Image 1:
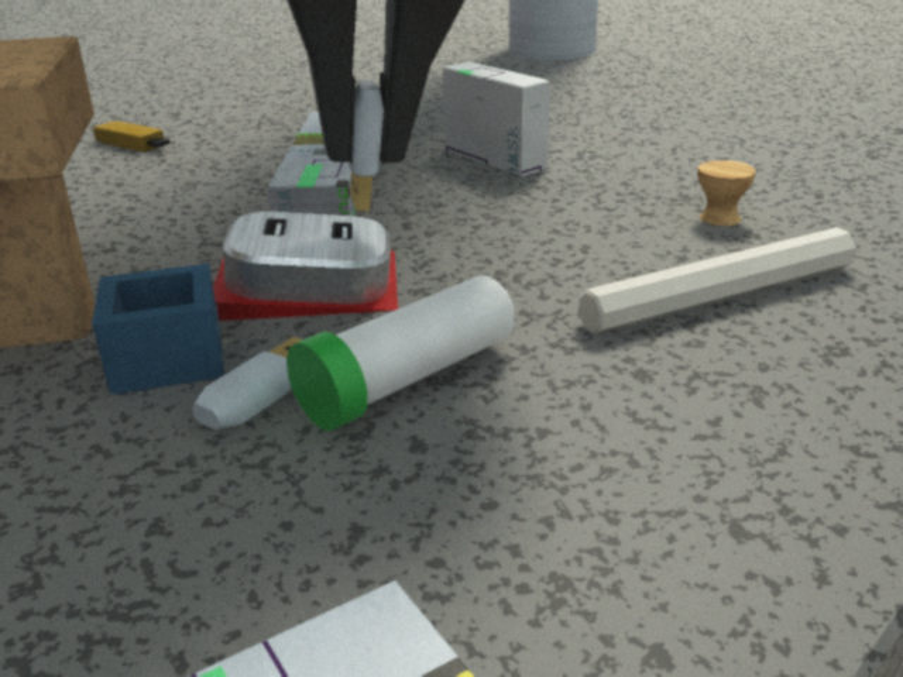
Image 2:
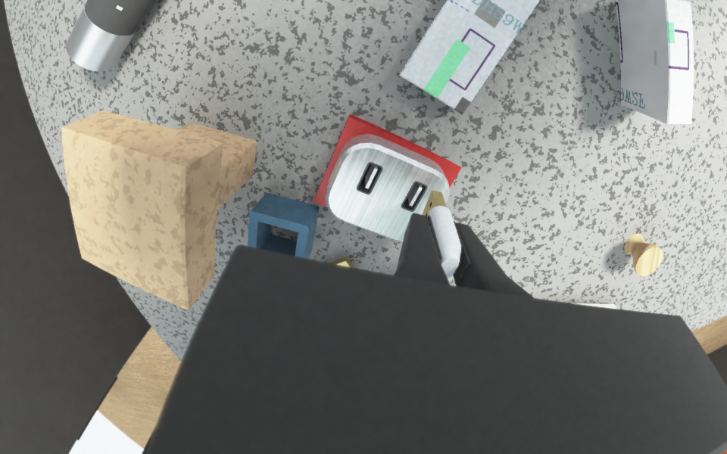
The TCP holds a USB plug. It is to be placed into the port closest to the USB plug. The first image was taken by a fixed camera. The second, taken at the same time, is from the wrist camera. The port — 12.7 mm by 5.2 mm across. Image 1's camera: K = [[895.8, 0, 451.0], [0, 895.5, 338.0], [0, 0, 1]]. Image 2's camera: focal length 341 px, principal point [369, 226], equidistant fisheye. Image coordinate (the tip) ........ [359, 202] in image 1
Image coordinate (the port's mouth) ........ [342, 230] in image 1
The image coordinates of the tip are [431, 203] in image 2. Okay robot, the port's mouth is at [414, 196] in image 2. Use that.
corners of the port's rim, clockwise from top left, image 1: [334, 222], [350, 223], [350, 238], [333, 237]
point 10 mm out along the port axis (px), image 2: [416, 208]
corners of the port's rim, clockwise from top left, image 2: [415, 182], [426, 186], [412, 210], [402, 206]
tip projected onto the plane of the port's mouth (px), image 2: [428, 193]
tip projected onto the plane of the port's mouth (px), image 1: [358, 226]
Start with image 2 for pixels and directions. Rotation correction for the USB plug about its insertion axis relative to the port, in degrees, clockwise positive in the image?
+10
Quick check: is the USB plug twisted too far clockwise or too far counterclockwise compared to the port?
counterclockwise
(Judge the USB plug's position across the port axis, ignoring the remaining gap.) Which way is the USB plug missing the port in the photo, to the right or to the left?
It's missing it to the right.
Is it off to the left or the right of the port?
right
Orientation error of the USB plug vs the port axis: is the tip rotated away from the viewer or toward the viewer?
toward
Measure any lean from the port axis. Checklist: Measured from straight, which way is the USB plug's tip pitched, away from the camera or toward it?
The tip is pitched 4° toward the camera.
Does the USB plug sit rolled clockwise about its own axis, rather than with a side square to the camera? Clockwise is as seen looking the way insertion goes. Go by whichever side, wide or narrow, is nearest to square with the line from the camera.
yes
